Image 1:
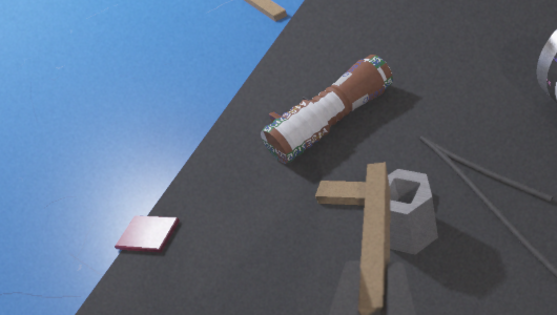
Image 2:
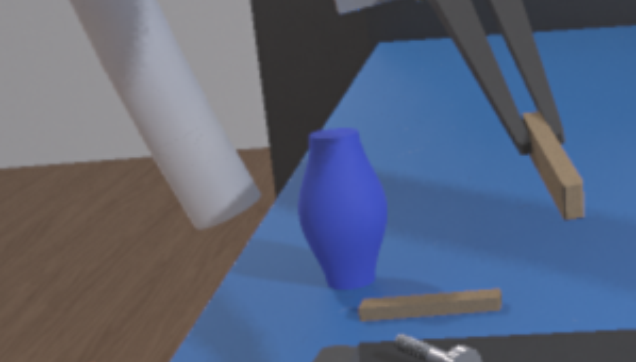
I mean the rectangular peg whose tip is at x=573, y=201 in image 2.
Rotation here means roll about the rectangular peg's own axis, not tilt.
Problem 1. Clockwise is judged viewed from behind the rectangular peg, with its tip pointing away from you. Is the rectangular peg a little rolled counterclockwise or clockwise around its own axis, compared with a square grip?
counterclockwise
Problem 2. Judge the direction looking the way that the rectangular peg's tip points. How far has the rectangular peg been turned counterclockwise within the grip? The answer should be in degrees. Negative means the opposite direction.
10.5
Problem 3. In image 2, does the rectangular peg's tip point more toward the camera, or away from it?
toward
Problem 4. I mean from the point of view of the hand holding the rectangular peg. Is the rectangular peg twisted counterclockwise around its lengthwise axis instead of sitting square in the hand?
yes
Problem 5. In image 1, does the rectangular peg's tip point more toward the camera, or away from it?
away
